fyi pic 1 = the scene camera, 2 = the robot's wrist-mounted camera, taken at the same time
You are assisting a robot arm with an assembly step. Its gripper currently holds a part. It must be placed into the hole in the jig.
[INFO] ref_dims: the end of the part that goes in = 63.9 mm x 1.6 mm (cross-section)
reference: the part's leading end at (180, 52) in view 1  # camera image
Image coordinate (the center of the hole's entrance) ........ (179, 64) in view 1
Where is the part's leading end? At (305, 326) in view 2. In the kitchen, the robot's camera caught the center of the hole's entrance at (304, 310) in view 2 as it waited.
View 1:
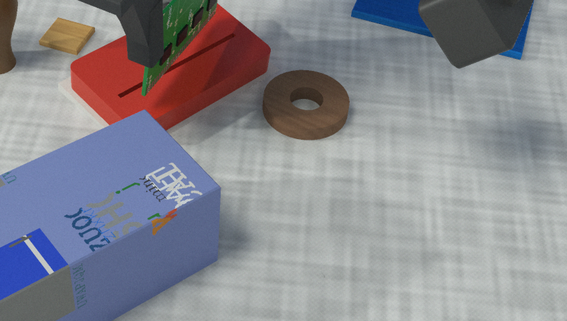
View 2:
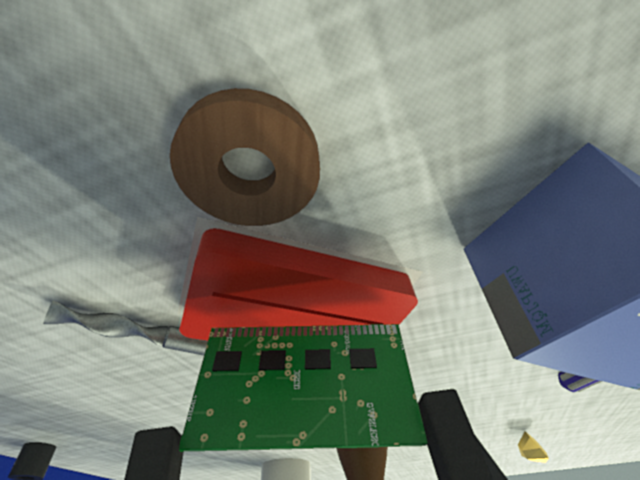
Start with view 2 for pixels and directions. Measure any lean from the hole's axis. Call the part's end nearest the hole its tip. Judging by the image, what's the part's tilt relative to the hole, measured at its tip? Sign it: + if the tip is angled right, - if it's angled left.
3°

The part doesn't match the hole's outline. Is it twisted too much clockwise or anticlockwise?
anticlockwise

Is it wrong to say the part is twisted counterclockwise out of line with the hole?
No

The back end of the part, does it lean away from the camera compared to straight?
No

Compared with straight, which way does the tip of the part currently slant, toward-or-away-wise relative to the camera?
Away from the camera
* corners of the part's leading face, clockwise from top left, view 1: (210, 14), (214, 15), (146, 95), (142, 93)
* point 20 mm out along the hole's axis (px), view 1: (181, 29)
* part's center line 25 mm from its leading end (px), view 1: (187, 6)
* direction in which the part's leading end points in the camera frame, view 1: [-0.20, 0.66, 0.73]
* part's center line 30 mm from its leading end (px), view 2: (303, 417)
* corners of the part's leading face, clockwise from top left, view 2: (214, 327), (395, 323), (394, 326), (215, 330)
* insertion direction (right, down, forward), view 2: [-0.08, -0.66, 0.75]
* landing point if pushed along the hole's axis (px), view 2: (304, 310)
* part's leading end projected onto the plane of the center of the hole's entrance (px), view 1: (179, 64)
